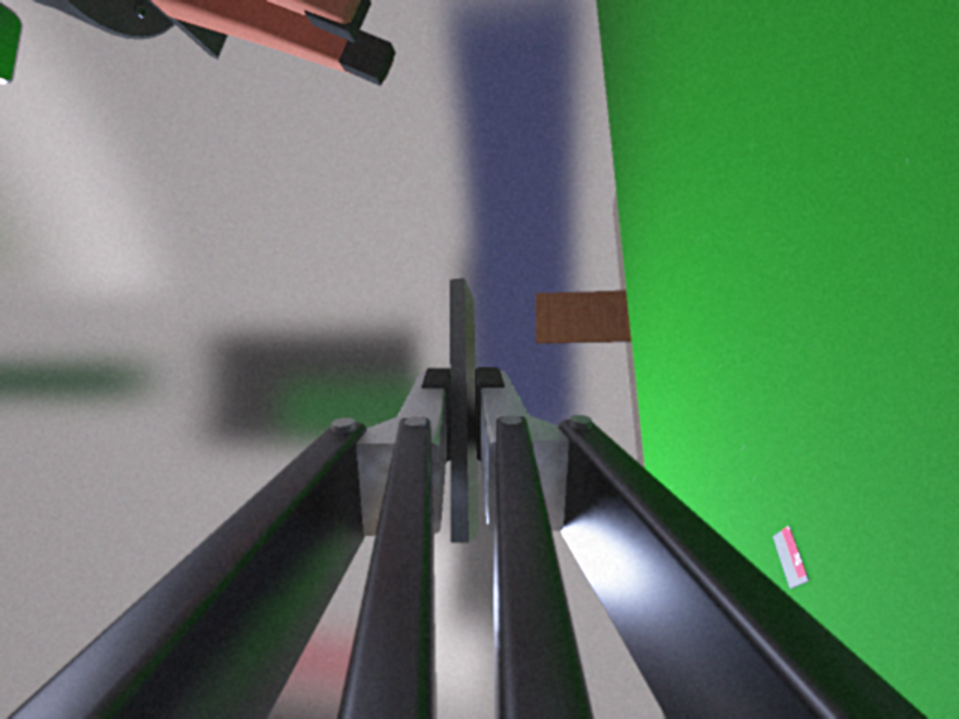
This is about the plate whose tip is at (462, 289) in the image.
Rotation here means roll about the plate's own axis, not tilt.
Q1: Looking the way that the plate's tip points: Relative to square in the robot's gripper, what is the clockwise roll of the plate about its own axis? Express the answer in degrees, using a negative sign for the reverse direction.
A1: -12
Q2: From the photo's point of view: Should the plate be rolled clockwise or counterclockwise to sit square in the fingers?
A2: clockwise
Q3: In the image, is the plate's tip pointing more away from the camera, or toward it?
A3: away
